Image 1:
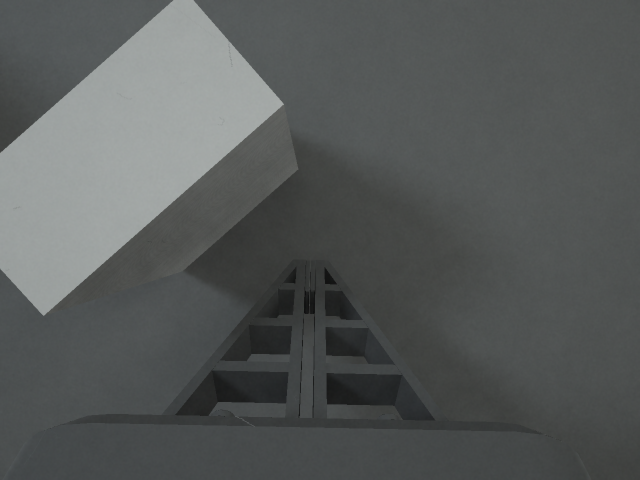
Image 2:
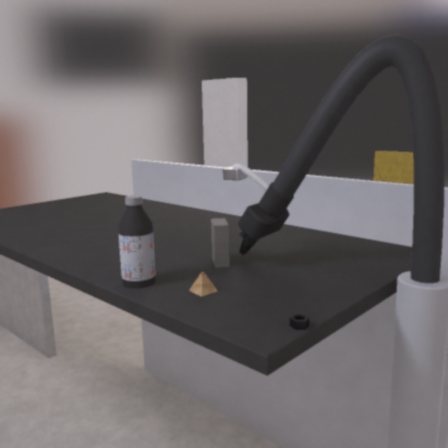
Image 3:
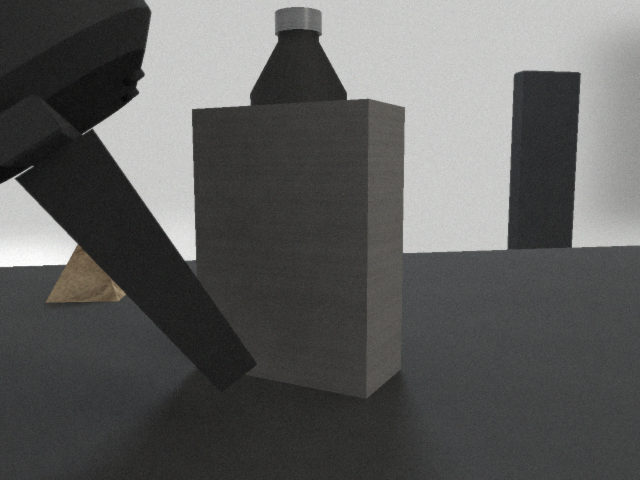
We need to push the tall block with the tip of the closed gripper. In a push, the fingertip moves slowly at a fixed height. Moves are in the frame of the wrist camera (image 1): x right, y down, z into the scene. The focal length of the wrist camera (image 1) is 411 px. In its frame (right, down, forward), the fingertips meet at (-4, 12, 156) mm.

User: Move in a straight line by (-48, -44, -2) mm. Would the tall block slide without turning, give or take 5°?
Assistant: No

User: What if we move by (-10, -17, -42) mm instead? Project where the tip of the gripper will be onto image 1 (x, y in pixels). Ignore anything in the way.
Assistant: (271, 223)
